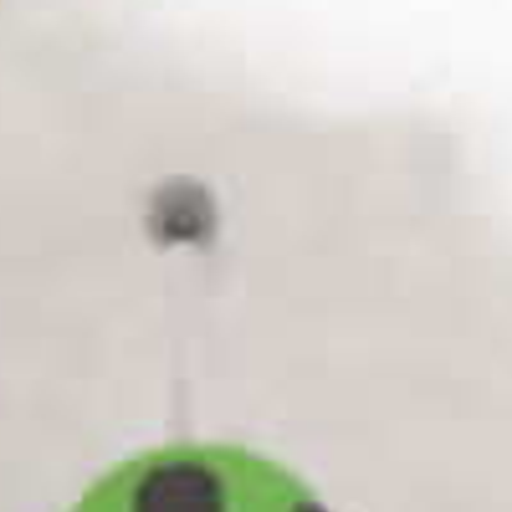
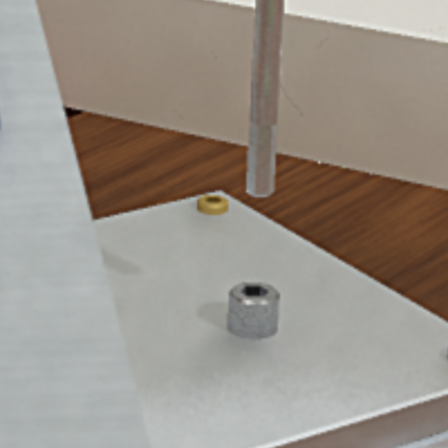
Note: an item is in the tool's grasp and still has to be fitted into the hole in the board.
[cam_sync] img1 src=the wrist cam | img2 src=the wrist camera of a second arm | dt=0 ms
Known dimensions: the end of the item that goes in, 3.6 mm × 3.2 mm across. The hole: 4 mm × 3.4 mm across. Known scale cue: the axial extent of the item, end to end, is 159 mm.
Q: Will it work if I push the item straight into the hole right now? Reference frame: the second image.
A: Yes. It's lined up and straight, so push it straight in.
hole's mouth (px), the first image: x=182, y=222
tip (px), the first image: x=183, y=258
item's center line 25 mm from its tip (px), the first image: x=187, y=330
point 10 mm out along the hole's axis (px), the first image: x=182, y=247
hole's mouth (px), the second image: x=254, y=291
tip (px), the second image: x=259, y=193
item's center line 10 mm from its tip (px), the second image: x=263, y=121
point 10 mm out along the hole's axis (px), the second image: x=258, y=222
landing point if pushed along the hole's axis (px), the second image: x=254, y=291
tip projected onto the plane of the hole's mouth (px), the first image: x=181, y=223

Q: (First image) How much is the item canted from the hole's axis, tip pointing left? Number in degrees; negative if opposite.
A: 0.2
